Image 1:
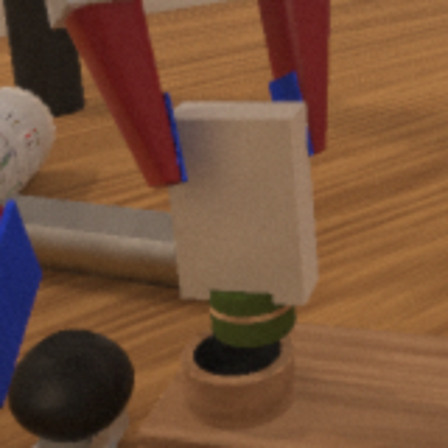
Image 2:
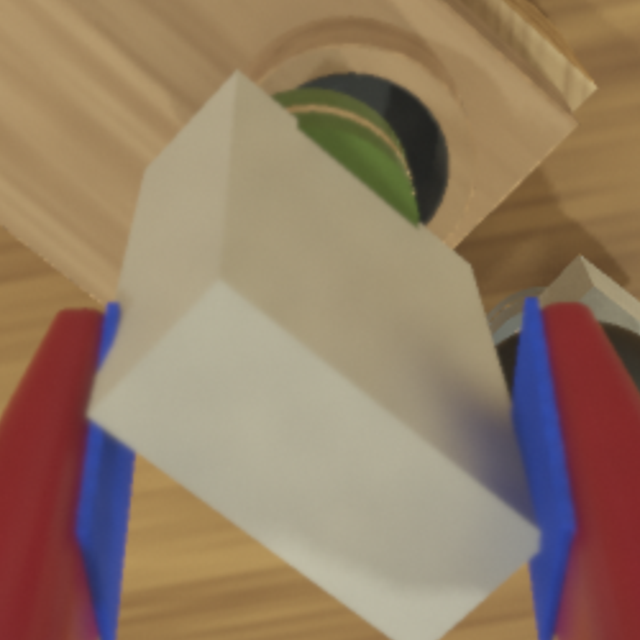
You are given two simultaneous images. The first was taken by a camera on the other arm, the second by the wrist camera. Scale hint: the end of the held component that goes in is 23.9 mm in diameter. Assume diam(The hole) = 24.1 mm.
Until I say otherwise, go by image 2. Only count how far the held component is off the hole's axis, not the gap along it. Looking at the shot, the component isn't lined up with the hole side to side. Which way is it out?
Left

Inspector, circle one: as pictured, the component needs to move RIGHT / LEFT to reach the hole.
Right

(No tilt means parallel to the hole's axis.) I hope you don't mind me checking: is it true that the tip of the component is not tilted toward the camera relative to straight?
No

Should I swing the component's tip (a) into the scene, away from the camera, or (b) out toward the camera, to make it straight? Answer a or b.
a

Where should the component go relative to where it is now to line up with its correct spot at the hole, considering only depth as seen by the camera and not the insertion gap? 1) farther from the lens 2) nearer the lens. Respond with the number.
1

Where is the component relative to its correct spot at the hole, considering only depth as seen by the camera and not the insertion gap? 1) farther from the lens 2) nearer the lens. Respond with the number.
2

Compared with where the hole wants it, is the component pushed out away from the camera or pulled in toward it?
Pulled in
